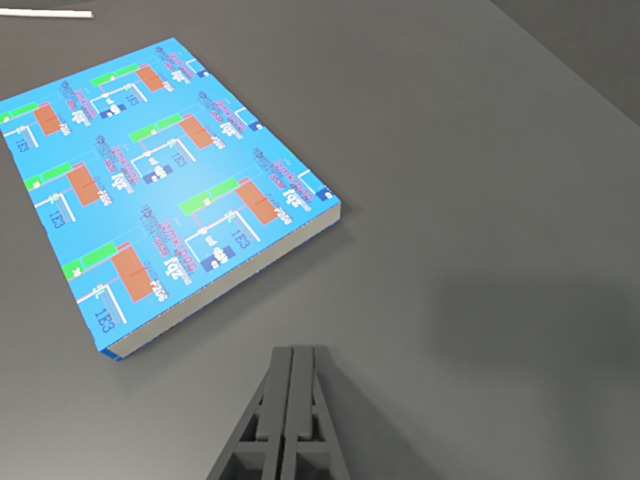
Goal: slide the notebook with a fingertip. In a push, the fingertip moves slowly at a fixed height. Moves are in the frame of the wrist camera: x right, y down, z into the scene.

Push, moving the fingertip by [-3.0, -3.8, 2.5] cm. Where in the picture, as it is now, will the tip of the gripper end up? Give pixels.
[224, 243]

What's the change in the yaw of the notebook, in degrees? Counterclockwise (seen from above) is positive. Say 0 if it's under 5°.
0
